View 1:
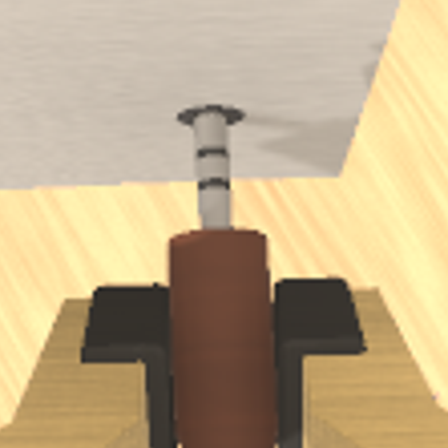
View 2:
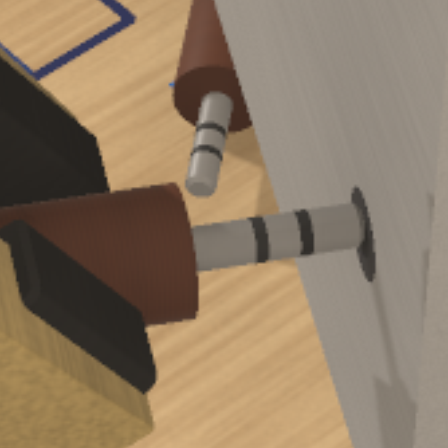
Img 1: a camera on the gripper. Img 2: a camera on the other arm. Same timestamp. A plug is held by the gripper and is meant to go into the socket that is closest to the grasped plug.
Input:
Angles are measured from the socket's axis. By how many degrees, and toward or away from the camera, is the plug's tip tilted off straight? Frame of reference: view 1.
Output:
2.9 degrees, away from the camera.
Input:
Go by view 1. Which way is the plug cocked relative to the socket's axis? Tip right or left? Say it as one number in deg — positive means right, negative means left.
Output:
-1.0
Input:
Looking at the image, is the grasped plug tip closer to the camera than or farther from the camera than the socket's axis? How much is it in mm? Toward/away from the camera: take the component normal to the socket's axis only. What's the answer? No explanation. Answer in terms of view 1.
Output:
Closer, 1 mm
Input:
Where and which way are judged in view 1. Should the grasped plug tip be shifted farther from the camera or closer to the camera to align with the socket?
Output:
Farther
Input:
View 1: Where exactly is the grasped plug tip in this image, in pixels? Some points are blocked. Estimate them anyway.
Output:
[210, 115]
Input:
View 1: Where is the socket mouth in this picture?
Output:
[210, 116]
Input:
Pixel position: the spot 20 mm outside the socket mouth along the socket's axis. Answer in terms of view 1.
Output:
[217, 299]
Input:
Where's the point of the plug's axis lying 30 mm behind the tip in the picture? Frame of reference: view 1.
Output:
[225, 394]
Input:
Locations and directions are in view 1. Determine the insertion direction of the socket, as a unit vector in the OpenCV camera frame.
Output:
[-0.03, -0.99, 0.13]
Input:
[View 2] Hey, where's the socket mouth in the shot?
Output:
[363, 234]
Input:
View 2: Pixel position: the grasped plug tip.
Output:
[361, 224]
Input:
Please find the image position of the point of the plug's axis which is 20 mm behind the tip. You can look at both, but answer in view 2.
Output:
[106, 262]
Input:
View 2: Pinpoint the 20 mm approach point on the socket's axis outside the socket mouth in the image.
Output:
[109, 278]
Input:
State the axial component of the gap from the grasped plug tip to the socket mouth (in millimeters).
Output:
0 mm
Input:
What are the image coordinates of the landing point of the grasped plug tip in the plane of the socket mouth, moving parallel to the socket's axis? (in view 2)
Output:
[363, 223]
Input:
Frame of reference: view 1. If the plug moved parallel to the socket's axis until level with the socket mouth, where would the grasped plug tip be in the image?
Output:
[209, 113]
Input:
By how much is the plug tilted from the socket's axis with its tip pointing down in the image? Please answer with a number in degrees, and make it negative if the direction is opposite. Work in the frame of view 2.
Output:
1.1
